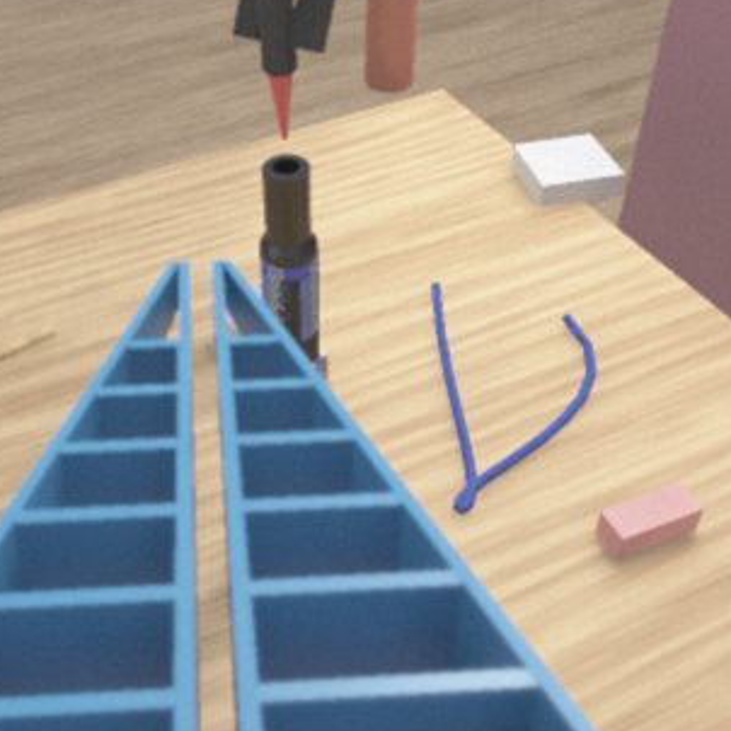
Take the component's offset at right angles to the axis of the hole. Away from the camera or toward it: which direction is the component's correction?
Toward the camera.
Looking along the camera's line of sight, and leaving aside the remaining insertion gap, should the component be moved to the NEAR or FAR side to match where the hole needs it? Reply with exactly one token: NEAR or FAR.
NEAR
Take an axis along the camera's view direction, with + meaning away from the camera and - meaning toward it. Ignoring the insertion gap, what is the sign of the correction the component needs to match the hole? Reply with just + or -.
-
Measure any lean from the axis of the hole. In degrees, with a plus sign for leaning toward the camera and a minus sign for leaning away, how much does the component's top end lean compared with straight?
+3°
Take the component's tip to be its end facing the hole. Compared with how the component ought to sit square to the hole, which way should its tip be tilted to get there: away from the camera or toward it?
Toward it
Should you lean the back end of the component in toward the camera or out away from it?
away
